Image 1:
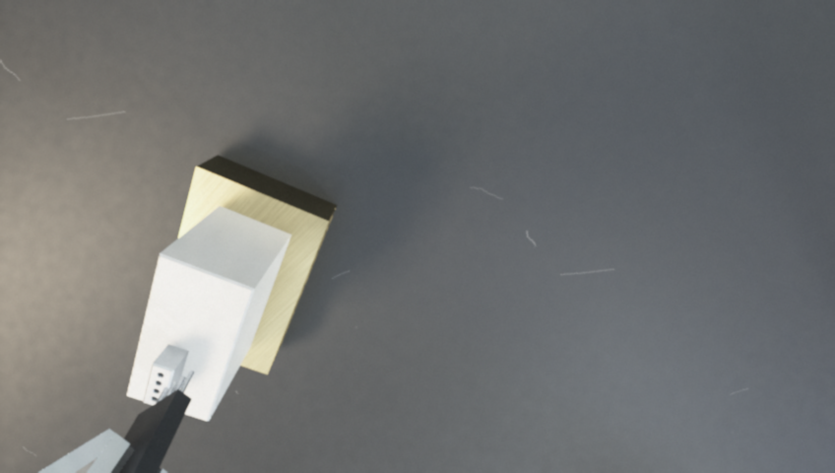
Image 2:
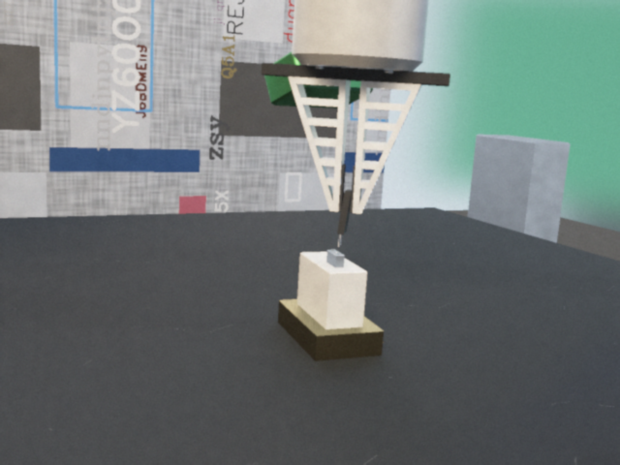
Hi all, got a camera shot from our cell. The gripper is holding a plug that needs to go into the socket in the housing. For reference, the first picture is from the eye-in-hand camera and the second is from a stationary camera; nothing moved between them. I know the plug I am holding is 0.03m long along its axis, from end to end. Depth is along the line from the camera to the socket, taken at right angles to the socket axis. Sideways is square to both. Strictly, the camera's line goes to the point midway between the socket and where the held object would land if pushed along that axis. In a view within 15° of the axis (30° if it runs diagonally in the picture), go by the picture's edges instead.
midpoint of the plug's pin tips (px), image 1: (179, 380)

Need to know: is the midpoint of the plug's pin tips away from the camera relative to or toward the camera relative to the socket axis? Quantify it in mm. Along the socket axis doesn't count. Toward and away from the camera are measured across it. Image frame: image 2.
away, 7.6 mm
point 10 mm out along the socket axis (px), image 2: (337, 233)
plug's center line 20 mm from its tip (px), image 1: (133, 466)
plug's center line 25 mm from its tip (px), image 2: (347, 199)
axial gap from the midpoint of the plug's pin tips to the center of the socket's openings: 1.9 mm
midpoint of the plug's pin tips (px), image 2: (339, 245)
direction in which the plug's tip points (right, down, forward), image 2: [-0.16, 0.97, 0.17]
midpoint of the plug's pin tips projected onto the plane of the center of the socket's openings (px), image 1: (183, 374)
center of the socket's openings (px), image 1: (157, 387)
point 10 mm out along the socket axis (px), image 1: (129, 423)

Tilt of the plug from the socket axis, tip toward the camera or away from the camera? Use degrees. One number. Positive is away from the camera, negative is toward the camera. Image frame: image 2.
-2

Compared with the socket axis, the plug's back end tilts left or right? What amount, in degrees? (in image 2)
right, 6 degrees
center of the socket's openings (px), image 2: (335, 252)
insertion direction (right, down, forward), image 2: [-0.06, 0.98, 0.21]

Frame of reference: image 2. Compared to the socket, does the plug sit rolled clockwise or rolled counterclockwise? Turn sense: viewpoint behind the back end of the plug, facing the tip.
clockwise

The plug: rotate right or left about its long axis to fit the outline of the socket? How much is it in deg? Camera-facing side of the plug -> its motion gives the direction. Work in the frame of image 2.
right, 31 degrees
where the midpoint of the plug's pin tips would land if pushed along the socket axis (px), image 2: (339, 249)

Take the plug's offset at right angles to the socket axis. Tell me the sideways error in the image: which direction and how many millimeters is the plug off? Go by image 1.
Right, 2.8 mm

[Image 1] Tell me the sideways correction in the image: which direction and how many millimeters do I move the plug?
Left, 2.8 mm
